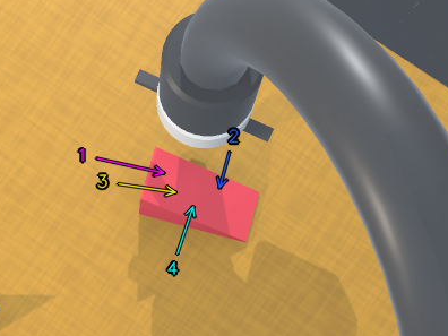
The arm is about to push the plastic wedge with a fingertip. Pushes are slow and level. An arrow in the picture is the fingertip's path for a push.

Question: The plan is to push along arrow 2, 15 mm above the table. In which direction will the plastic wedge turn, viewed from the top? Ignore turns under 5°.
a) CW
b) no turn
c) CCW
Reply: a
